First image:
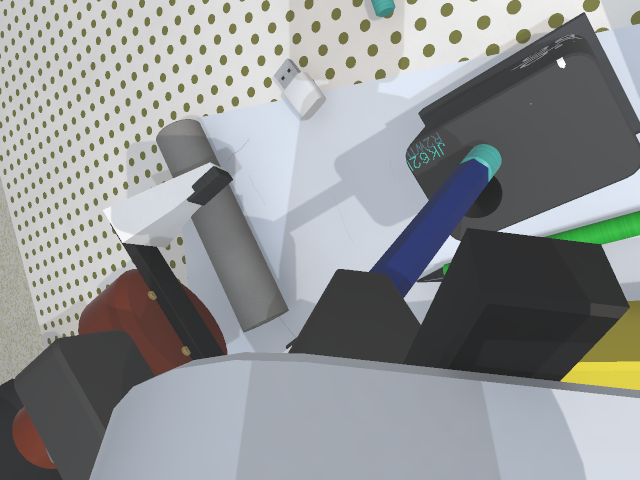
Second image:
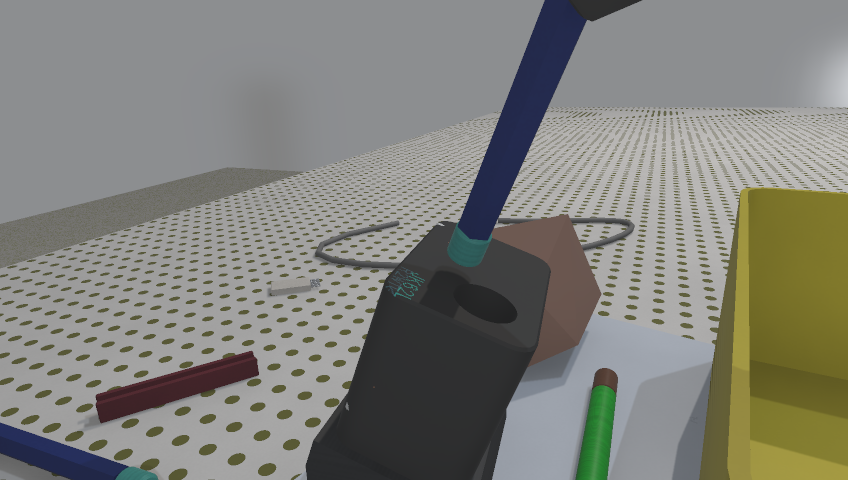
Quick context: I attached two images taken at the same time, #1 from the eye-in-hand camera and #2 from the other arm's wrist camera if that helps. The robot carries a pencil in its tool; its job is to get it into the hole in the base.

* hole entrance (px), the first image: (474, 193)
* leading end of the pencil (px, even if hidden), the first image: (486, 157)
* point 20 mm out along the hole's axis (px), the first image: (465, 218)
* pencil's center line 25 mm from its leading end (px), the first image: (452, 200)
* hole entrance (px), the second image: (485, 302)
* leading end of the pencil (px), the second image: (463, 256)
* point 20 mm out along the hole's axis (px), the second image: (515, 232)
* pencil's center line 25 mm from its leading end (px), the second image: (495, 181)
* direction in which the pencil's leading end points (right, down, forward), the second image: [-0.24, 0.72, 0.65]
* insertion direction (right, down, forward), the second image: [-0.31, 0.87, 0.39]
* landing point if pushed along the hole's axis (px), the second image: (457, 272)
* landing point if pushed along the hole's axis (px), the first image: (488, 152)

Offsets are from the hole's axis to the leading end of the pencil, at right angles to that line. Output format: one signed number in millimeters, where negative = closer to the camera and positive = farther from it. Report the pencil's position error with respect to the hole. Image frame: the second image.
10.3

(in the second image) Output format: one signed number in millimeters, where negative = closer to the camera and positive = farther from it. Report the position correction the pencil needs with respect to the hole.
-10.3

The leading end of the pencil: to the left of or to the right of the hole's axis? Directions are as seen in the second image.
left

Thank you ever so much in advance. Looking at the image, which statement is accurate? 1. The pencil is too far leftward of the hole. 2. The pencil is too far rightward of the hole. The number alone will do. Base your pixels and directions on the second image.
1

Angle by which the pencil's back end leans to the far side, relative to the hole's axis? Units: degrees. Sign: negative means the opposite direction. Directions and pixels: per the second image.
-17

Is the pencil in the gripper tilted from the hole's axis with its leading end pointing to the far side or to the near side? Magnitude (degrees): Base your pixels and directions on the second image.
17 deg to the far side

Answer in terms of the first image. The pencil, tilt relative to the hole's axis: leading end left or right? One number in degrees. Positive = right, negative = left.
10

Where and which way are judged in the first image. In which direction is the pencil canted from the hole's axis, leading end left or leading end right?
right
